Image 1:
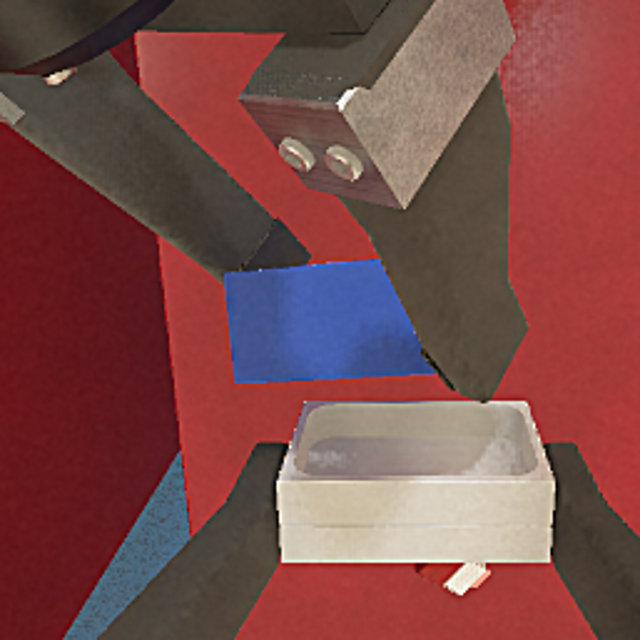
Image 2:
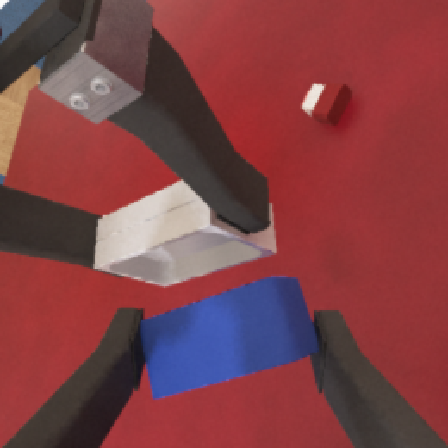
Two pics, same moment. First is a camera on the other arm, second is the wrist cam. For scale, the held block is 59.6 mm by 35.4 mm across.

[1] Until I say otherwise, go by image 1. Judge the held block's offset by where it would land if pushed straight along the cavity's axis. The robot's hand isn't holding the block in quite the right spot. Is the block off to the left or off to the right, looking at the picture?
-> It's off to the left.

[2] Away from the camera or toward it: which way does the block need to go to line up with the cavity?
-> toward

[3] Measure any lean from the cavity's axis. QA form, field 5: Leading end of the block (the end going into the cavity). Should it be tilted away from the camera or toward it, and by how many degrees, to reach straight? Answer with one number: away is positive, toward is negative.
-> 15°

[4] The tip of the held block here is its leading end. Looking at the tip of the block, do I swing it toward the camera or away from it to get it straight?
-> Away

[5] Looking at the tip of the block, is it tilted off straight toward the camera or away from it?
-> Toward

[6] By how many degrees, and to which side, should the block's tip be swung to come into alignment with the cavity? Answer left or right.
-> 5 degrees, left

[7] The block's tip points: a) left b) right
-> b
